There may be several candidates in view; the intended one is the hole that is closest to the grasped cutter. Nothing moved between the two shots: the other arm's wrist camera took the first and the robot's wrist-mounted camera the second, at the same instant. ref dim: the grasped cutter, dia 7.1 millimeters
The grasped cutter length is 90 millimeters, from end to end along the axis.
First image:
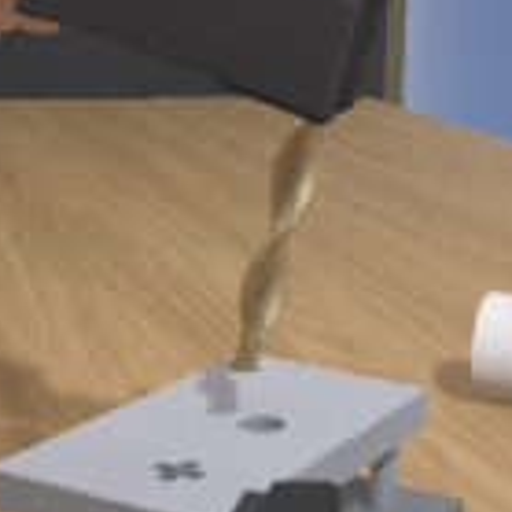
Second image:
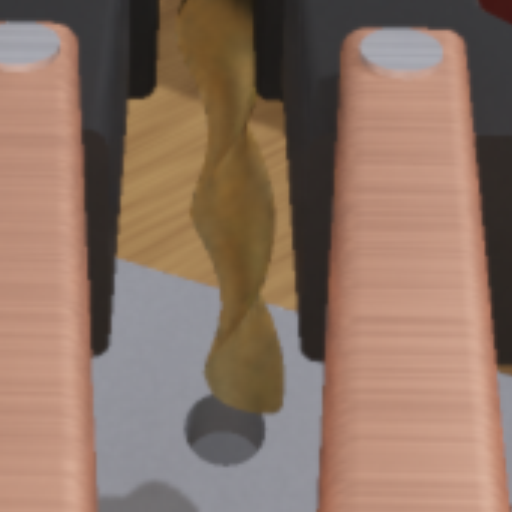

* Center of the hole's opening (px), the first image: (262, 424)
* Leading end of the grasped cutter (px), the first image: (243, 368)
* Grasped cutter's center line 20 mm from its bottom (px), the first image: (277, 244)
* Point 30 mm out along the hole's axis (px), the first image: (259, 235)
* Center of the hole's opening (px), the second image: (225, 428)
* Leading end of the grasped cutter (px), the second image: (245, 397)
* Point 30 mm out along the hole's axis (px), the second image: (232, 237)
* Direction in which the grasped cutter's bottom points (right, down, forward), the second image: [0.07, 0.88, 0.47]
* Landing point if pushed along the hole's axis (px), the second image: (242, 452)
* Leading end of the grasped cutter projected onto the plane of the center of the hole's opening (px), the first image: (244, 426)

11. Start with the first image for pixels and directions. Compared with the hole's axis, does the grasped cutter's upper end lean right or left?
Right

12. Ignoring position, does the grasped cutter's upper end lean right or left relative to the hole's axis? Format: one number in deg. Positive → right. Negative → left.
15

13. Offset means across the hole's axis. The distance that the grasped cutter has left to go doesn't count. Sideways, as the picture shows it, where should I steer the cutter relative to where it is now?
Further right

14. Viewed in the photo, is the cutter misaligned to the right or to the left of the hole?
Left
